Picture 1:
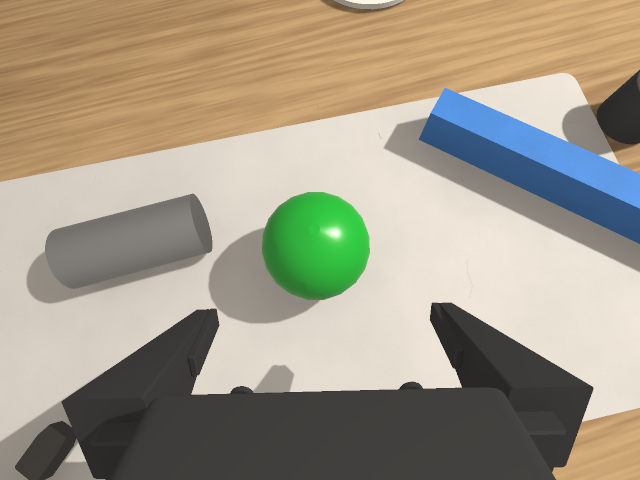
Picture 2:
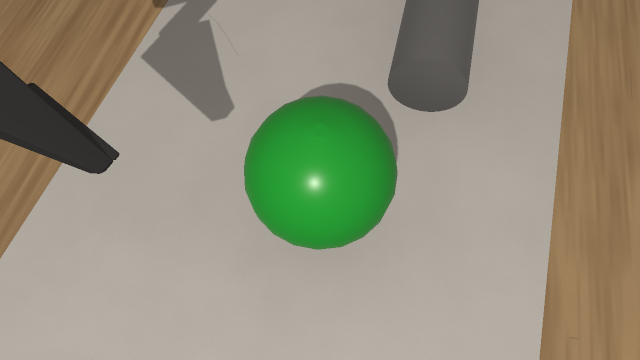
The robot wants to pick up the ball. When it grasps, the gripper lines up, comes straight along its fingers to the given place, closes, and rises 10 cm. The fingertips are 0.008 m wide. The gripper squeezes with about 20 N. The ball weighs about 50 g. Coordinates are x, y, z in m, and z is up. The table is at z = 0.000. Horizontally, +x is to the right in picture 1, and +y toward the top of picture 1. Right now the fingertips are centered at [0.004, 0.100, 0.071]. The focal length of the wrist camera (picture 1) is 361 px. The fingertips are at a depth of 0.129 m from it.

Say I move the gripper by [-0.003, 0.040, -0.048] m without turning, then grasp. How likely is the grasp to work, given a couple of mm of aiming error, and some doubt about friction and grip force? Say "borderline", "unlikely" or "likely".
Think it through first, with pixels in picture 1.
Open fingertips: [246, 245] and [392, 241]
Their height above the table: 0.023 m
Way in: clear.
The fingers overlap it by 0.032 m from their tips.
Width at the pads: 0.053 m
Once gripped, the pads press on it head-on.
Weight: about 50 g
Center of mass: [315, 245]
The pads can hold that.
Answer: likely

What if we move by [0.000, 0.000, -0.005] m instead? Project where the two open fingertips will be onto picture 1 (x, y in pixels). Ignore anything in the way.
[222, 317] and [426, 312]

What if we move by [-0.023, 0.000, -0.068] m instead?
[211, 327] and [351, 323]
